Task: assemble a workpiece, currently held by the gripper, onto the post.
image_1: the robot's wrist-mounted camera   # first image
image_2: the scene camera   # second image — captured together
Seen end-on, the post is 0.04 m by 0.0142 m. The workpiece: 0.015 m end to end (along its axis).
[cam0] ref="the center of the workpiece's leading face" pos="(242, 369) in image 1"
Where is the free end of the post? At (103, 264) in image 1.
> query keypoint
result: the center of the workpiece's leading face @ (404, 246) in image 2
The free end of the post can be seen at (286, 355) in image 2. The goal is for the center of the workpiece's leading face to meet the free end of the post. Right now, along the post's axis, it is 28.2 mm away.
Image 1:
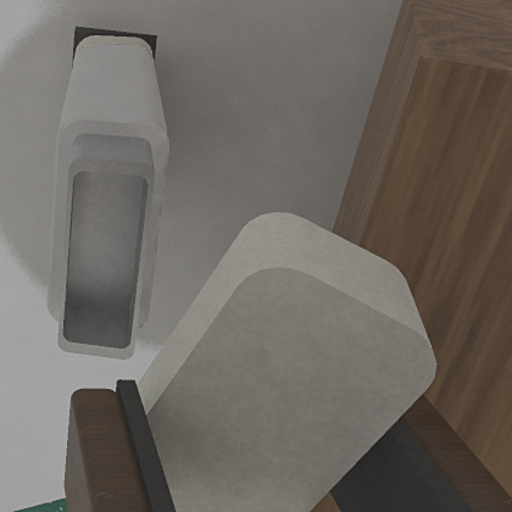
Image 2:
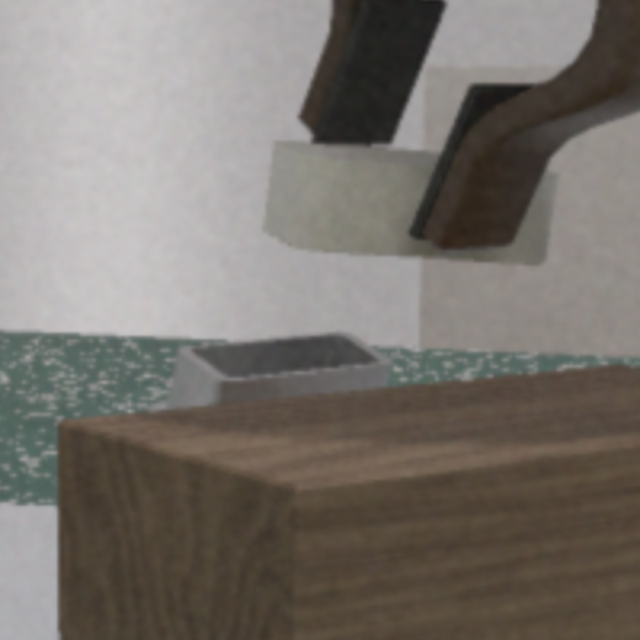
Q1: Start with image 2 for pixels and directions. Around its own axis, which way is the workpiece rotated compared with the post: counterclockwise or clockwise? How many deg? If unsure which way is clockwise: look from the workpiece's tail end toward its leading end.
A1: Clockwise, 21°
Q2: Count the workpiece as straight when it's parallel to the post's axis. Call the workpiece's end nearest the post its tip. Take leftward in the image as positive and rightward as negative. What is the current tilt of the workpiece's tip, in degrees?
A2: -6°
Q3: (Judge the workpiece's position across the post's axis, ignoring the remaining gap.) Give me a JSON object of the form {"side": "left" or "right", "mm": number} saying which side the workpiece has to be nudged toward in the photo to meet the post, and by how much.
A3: {"side": "left", "mm": 15}
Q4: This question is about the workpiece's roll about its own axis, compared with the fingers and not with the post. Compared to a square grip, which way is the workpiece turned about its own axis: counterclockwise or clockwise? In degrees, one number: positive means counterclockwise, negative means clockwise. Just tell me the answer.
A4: -22
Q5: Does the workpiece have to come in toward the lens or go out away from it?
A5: out
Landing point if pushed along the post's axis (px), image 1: (214, 261)
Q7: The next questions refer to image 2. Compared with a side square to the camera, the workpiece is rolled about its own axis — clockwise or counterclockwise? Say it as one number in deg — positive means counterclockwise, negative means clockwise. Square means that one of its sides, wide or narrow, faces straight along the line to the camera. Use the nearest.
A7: 23
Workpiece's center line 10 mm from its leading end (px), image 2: (412, 187)
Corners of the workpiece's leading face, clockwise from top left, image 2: (255, 227), (505, 243), (555, 267), (292, 250)
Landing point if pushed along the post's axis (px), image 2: (364, 399)
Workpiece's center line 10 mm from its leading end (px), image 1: (239, 418)
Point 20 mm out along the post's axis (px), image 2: (311, 250)
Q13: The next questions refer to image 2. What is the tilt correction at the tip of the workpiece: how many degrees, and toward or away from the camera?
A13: 9° away from the camera
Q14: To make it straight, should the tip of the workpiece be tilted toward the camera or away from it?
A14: The tip should be tilted 9° away from the camera.
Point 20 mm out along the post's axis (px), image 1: (100, 332)
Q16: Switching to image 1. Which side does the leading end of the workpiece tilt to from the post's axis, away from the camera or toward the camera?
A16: Away
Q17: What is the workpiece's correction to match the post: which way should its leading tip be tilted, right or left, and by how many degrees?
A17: Left, 10 degrees
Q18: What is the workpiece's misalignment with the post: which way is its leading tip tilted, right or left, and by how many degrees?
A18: Right, 10 degrees
